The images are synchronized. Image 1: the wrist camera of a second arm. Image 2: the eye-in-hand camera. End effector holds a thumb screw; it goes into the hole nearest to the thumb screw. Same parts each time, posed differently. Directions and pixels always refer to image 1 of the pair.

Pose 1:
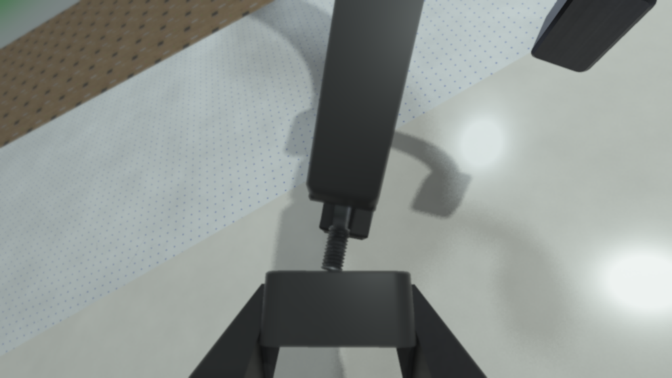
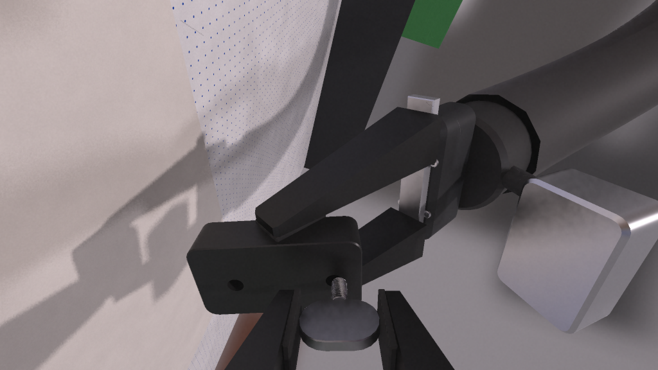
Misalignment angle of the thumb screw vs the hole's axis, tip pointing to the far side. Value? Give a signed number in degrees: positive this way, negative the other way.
-2.0

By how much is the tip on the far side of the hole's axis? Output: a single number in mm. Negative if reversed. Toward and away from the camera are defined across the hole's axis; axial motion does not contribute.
-2.0

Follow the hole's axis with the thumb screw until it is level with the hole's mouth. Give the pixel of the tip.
[331, 273]

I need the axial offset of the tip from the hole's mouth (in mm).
0.7 mm

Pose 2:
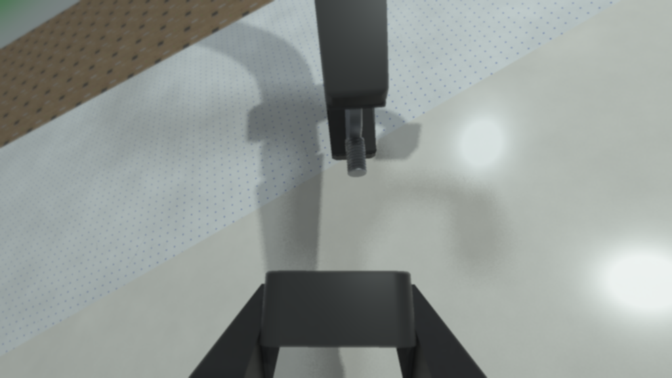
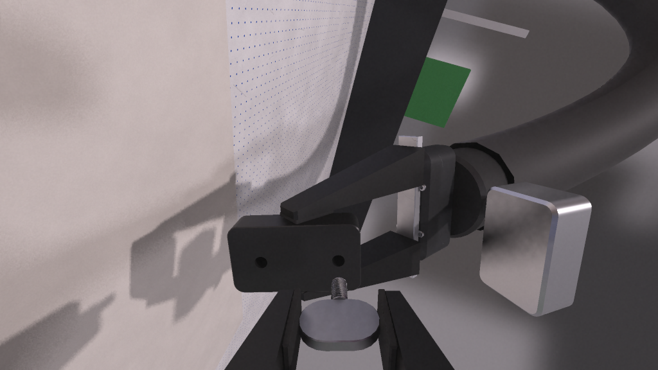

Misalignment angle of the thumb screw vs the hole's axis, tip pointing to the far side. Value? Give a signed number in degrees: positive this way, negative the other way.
-0.1

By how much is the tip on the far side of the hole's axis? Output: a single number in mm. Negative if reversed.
-0.4

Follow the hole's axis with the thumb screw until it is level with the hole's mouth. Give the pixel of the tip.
[359, 273]

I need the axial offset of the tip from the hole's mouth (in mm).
28.7 mm

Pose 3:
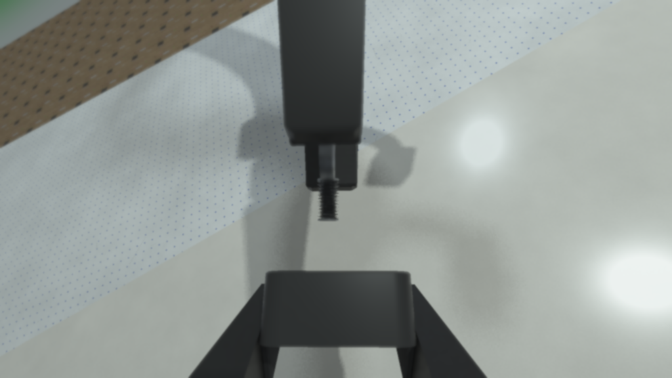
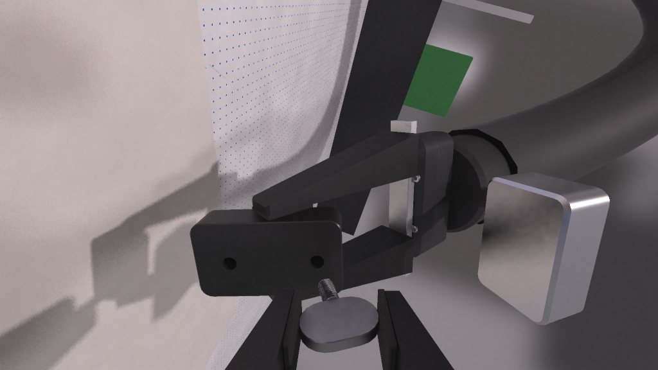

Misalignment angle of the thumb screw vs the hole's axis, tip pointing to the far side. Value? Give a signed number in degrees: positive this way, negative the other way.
15.7

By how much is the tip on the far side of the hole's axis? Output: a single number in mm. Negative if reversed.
-4.0

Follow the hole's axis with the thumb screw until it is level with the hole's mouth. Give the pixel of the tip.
[327, 272]

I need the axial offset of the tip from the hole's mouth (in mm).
13.5 mm

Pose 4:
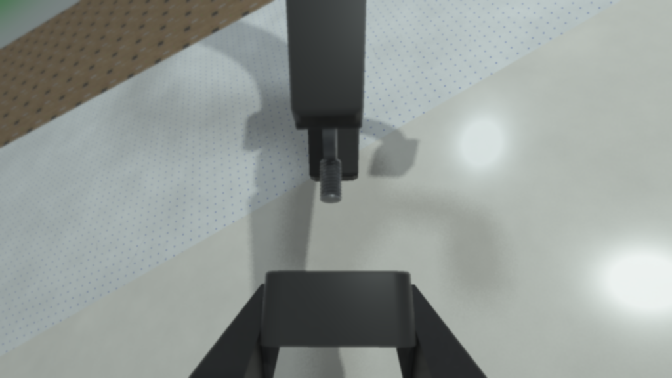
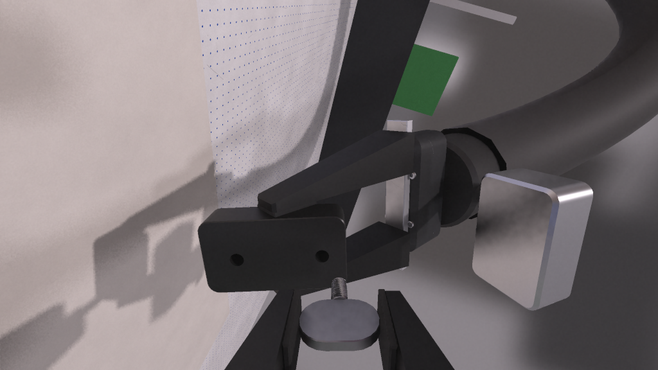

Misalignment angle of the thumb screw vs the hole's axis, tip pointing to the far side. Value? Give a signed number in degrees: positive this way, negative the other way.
-2.3

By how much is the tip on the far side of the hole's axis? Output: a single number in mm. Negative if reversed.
-6.8

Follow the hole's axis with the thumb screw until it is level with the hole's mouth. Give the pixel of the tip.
[330, 271]

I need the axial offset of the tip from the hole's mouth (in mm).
18.5 mm
